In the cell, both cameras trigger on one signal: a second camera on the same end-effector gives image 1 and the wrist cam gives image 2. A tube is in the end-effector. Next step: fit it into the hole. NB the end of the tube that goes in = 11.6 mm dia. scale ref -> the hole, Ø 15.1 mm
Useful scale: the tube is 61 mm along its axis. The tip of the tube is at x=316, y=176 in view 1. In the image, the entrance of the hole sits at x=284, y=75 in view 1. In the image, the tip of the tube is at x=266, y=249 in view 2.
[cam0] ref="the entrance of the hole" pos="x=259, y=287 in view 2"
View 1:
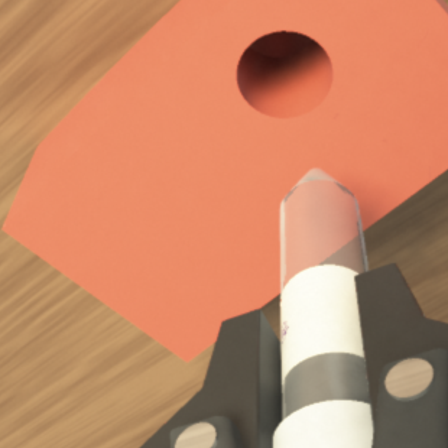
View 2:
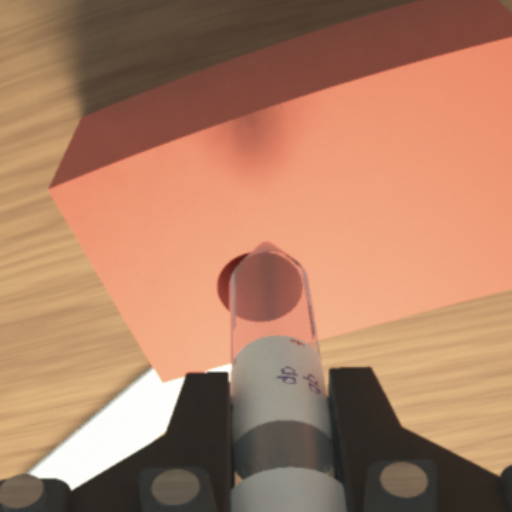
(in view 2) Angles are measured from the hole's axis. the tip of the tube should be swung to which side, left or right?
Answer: right
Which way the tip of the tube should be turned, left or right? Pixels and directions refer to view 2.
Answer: It should be turned to the right.
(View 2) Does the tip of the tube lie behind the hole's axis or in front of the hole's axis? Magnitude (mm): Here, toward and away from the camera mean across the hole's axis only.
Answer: In front, 13.7 mm
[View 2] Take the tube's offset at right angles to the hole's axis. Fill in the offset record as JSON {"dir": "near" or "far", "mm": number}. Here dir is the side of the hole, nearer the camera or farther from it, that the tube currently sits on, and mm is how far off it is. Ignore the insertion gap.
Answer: {"dir": "near", "mm": 13.7}
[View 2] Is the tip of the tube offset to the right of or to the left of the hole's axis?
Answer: Right
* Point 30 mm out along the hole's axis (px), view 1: x=295, y=168
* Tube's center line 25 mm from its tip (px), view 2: x=274, y=347
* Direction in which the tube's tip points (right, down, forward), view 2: [0.03, -0.71, 0.71]
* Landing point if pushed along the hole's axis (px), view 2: x=265, y=219
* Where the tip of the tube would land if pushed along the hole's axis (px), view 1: x=311, y=147
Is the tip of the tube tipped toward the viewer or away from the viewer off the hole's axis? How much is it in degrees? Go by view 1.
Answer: Toward, 1.3°
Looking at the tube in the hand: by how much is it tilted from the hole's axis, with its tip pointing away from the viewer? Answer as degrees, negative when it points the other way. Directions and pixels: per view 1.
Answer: -1.3
